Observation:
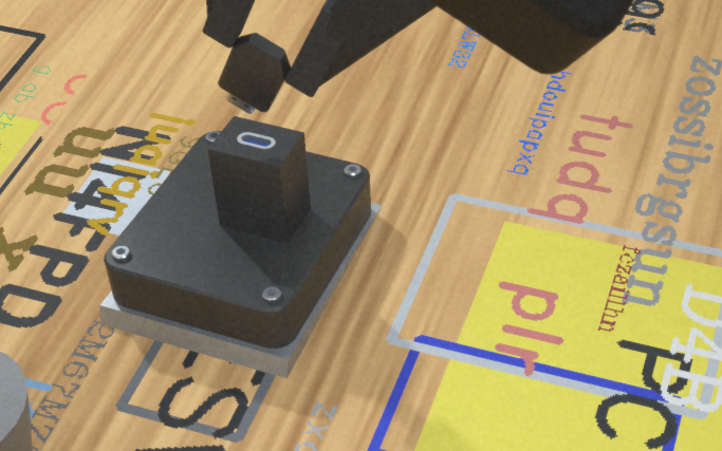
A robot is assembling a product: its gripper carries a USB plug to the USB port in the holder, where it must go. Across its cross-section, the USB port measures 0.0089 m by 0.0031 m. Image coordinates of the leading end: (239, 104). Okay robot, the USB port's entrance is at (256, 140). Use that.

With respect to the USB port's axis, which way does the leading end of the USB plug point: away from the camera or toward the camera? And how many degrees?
Away, 28°
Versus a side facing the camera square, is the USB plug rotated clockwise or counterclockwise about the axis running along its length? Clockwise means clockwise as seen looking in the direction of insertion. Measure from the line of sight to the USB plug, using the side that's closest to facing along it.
Clockwise
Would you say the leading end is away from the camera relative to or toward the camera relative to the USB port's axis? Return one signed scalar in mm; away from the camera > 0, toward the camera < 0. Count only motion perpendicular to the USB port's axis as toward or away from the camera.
+2.0
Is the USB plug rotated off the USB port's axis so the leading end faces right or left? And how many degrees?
Left, 16°
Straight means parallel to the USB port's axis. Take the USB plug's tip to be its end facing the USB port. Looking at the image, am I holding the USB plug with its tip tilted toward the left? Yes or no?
Yes
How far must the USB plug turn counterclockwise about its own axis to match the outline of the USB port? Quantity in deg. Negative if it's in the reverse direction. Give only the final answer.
-1
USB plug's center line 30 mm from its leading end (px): (265, 49)
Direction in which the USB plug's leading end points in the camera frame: [-0.35, 0.30, 0.89]
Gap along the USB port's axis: 11.2 mm
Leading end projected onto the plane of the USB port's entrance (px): (244, 137)
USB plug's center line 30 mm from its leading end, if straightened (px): (227, 7)
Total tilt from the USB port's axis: 32°
